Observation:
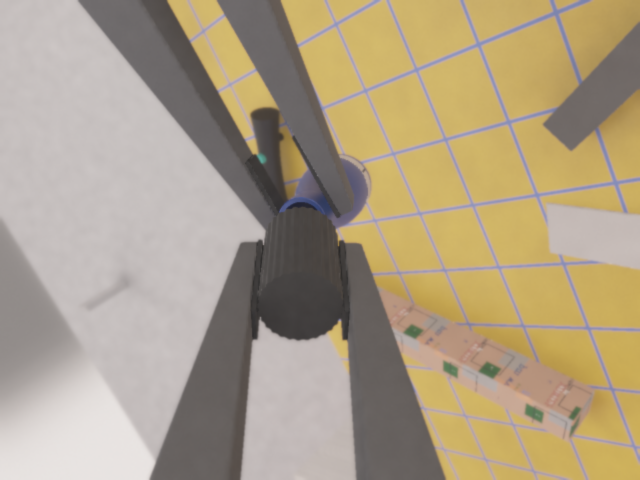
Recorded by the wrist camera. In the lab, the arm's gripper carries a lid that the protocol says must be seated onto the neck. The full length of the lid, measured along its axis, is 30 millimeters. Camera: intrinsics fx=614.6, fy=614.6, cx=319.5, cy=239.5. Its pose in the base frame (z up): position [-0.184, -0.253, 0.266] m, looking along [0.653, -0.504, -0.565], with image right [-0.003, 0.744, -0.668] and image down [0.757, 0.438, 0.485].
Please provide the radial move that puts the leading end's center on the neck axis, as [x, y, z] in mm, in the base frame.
[-3.4, -1.7, -1.0]
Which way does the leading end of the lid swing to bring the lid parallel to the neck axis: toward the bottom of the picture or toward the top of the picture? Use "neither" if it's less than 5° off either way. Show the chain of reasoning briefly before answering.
Leading end at (301, 239)
30 mm back along its center line: (300, 307)
If it were straight, that would be at (271, 271)
The difference has a component of 37.2 px toward the bottom of the picture
At about 4.22 px/mm, that's 37.2 / 4.22 = 8.8 mm
Its tail end leans asin(8.8 / 30) = 17° that way, so its leading end points toward the top of the picture
=> down
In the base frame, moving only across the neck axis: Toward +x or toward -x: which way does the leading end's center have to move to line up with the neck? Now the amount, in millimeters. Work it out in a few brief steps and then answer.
Move to the right ≈ -0.6 mm, along [-0.09, 0.85, -0.53]
Move toward the bottom of the picture ≈ -3.9 mm, along [0.89, 0.30, 0.33]
x: -0.6 × -0.09 + -3.9 × 0.89 = -3.4 mm
=> -x, 3.4 mm
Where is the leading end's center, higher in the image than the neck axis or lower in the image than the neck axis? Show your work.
Leading end at (301, 239), neck at (301, 222)
Gap along the axis ≈ 3.6 mm
Pushed straight on, it lands at (304, 236)
Its miss has a component of 13.9 px toward the bottom of the picture
Scale that way ≈ 3.56 px/mm
Offset = 13.9 / 3.56 = 3.9 mm
=> lower
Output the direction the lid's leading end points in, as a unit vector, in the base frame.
[0.17, -0.67, -0.72]
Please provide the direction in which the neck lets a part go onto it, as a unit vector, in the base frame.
[0.44, -0.44, -0.78]
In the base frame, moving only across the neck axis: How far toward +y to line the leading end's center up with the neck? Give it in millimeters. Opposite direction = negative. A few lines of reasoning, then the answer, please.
Move to the right ≈ -0.6 mm, along [-0.09, 0.85, -0.53]
Move toward the bottom of the picture ≈ -3.9 mm, along [0.89, 0.30, 0.33]
y: -0.6 × 0.85 + -3.9 × 0.3 = -1.7 mm
=> -1.7
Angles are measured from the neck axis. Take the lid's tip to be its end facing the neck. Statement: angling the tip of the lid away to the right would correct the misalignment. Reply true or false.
true
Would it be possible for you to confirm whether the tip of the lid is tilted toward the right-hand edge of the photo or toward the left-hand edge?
It is tilted toward the left-hand edge.
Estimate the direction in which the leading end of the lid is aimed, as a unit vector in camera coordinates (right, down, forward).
[-0.02, -0.52, 0.86]
